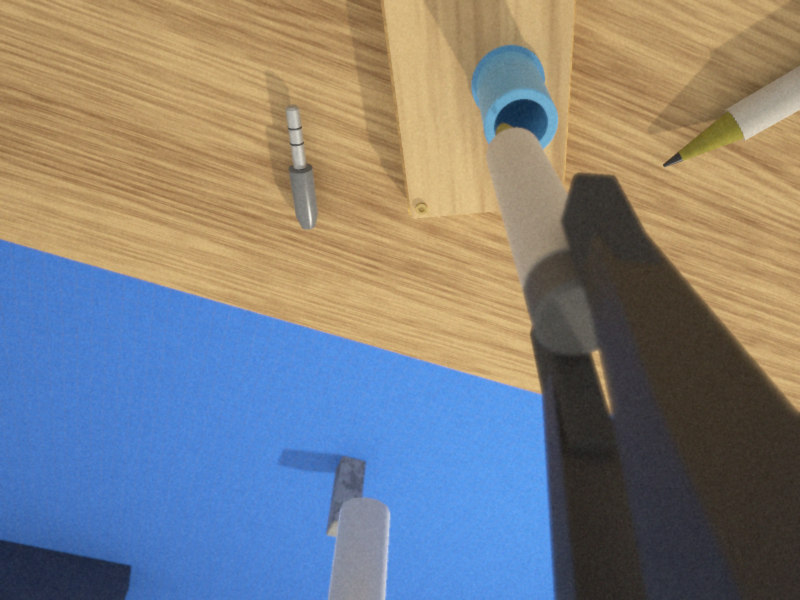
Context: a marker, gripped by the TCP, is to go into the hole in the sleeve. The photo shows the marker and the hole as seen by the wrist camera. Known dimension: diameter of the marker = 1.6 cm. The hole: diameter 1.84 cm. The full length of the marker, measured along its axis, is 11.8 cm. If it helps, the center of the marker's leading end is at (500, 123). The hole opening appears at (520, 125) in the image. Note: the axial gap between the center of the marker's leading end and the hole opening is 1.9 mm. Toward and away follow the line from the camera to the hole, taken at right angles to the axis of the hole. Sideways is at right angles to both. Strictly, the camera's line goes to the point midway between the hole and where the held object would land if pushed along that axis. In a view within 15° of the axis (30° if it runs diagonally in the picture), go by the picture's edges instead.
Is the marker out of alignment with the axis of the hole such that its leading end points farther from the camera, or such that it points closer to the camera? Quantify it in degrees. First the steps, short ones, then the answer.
If it were straight, the marker would be seen about 23° from end-on
It's seen about 17° from end-on
Its tail end leans 23 - 17 = 6° closer to the camera, so its leading end points farther from the camera
So: Farther, 6°
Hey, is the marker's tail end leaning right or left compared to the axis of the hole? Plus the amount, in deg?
Right, 3°
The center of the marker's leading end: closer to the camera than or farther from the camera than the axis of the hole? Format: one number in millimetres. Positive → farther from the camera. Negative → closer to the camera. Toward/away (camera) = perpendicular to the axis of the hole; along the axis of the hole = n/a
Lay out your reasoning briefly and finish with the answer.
Leading end at (500, 123), hole at (520, 125)
Gap along the axis ≈ 1.9 mm
Pushed straight in, it lands at (500, 121)
Its miss has a component of 10.3 px closer to the camera
Scale that way ≈ 2.74 px/mm
Offset = 10.3 / 2.74 = 3.8 mm
So: -3.8
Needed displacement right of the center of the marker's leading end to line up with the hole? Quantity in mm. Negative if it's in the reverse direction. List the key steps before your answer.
Leading end at (500, 123), hole at (520, 125)
Gap along the axis ≈ 1.9 mm
Pushed straight in, it lands at (500, 121)
Its miss has a component of 18.9 px left
Scale that way ≈ 3.01 px/mm
Offset = 18.9 / 3.01 = 6.3 mm
So: +6.3
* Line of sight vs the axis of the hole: 24°
